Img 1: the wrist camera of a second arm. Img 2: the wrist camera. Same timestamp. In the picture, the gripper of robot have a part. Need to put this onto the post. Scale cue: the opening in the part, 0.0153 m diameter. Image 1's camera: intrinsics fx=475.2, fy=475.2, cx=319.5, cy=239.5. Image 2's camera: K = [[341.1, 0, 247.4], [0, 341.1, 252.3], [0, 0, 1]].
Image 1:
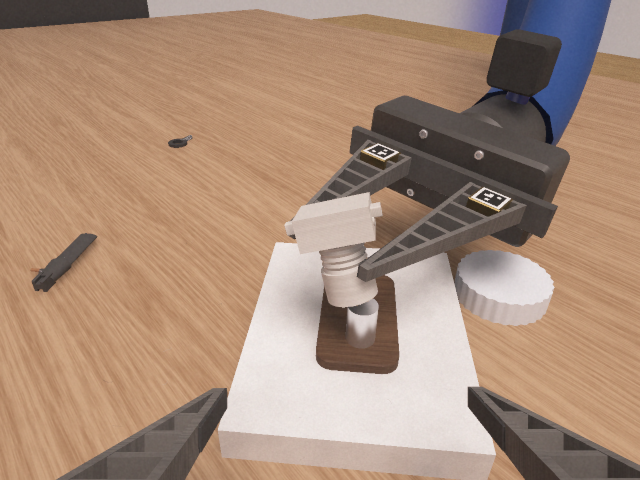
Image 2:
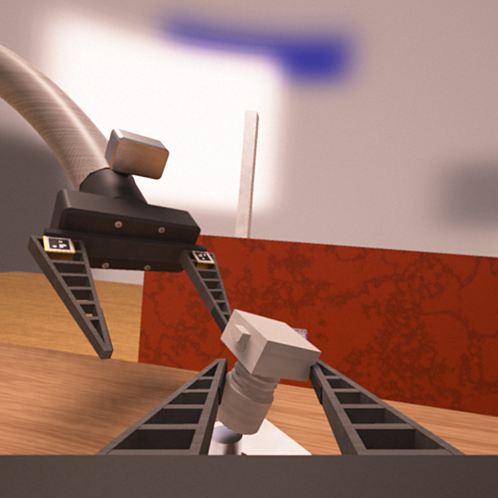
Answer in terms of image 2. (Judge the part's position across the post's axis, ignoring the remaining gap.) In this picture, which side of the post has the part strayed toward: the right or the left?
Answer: It has strayed toward the right.

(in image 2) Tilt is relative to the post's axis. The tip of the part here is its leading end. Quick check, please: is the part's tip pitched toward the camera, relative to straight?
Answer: No

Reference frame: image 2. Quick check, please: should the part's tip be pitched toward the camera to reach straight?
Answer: Yes

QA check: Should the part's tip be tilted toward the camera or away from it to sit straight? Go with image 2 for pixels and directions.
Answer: The tip should be tilted 3° toward the camera.

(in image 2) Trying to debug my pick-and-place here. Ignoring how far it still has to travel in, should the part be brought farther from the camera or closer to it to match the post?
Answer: Closer

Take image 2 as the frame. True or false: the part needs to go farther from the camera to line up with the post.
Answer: False

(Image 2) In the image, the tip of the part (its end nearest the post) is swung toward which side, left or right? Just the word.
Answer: left

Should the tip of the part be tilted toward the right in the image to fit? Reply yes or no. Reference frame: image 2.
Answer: yes

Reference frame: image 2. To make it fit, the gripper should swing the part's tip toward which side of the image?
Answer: Right
